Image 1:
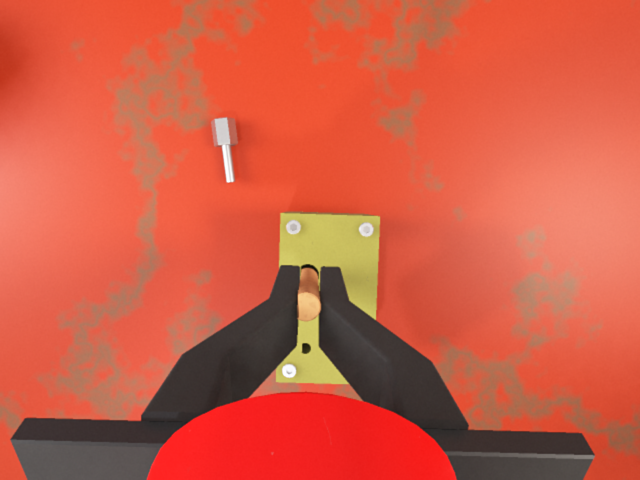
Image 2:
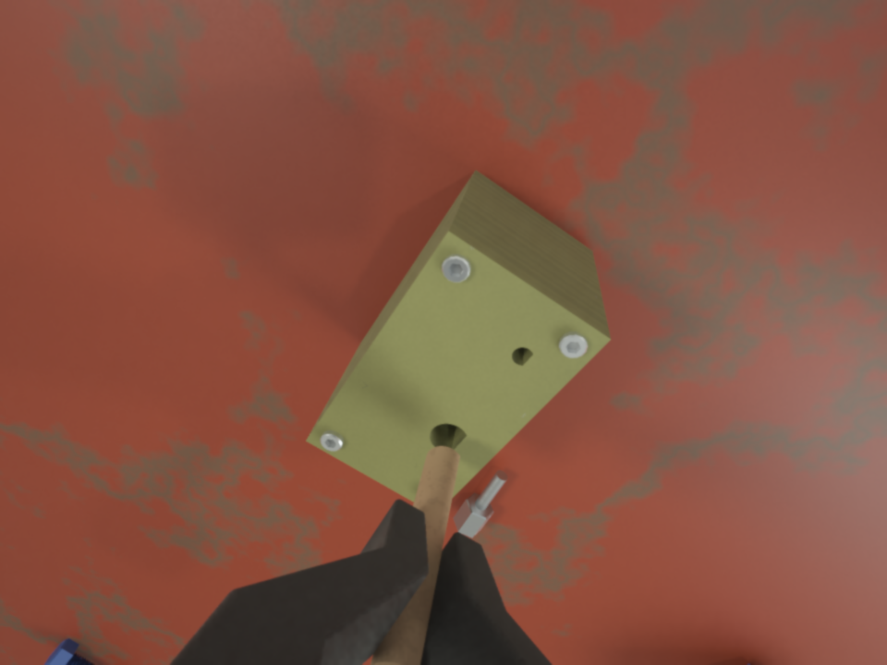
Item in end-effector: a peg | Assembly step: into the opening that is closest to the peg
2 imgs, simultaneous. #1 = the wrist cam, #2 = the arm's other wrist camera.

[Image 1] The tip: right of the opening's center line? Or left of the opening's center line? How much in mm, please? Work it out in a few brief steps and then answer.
Tip at (307, 278), opening at (307, 275)
Gap along the axis ≈ 7.1 mm
Pushed straight in, it lands at (307, 275)
Its miss has a component of 0.0 px left
Scale that way ≈ 2.42 px/mm
Offset = 0.0 / 2.42 = 0.0 mm
Answer: 0.0 mm
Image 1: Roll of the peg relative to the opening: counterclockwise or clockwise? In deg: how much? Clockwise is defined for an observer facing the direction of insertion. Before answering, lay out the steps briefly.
Across its tip, its midline runs from (300, 278) to (314, 278)
Matched to the opening, that would run from (300, 278) to (314, 278)
So it's rolled about 0°
Answer: 0 degrees
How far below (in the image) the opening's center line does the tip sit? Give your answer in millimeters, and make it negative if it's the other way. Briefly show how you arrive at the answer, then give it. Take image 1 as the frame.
Tip at (307, 278), opening at (307, 275)
Gap along the axis ≈ 7.1 mm
Pushed straight in, it lands at (307, 275)
Its miss has a component of 0.0 px down in the image
Scale that way ≈ 2.4 px/mm
Offset = 0.0 / 2.4 = 0.0 mm
Answer: 0.0
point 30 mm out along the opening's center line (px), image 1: (306, 289)
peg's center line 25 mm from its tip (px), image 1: (306, 290)
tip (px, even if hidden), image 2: (444, 458)
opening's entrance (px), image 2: (448, 438)
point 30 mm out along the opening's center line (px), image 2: (426, 537)
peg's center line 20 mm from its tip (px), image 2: (428, 526)
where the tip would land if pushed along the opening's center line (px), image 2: (448, 438)
